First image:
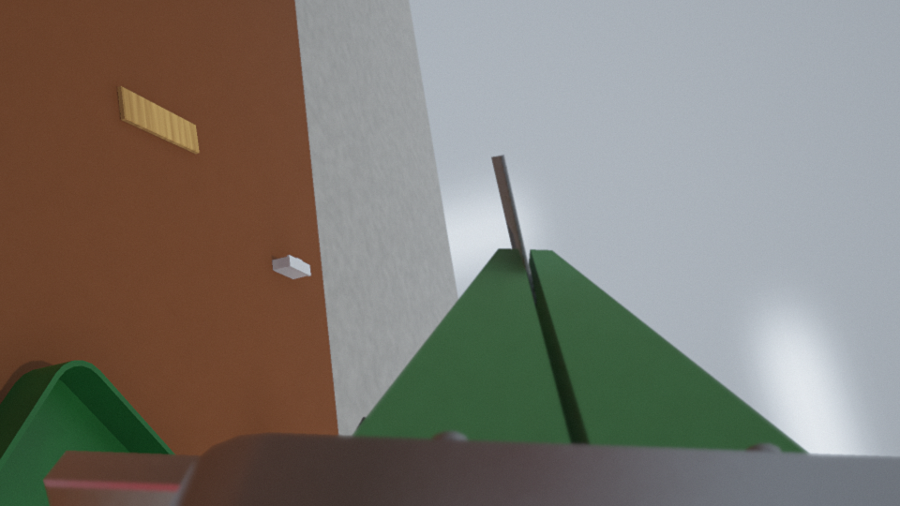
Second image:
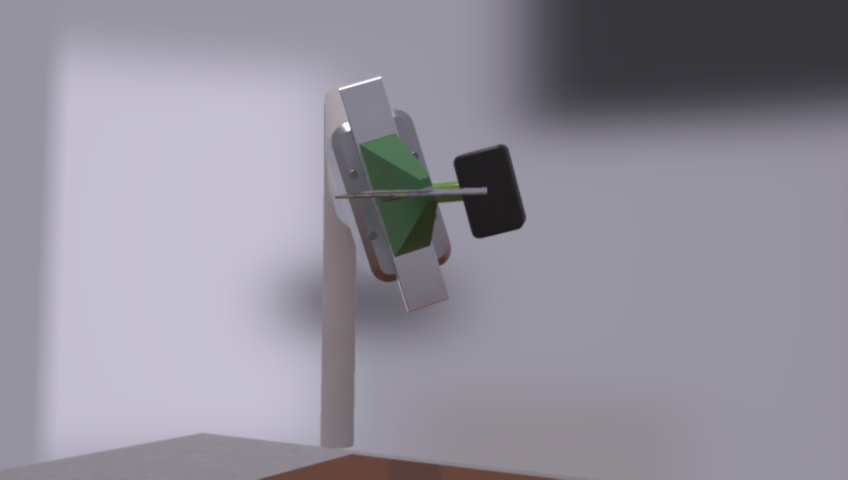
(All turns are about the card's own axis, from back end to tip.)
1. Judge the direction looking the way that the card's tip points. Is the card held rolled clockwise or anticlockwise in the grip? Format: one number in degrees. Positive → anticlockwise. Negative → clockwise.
15
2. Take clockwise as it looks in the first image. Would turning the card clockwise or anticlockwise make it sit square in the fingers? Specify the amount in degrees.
Clockwise, 15°
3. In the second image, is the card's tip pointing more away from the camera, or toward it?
Toward
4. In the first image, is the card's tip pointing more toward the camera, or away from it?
Away
